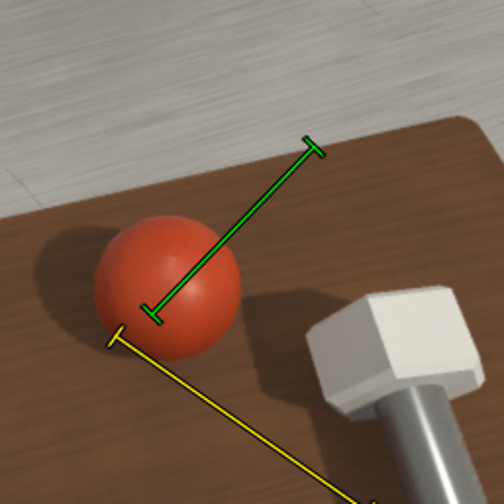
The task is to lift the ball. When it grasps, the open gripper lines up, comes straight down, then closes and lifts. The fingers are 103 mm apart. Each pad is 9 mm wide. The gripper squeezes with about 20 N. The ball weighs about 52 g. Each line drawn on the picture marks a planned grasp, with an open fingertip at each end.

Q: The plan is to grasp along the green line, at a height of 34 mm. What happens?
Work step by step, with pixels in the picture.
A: Open fingertips: [151, 314] and [314, 147]
Way in: a finger hits the ball at [145, 287].
Answer: A finger hits the ball on the way in.
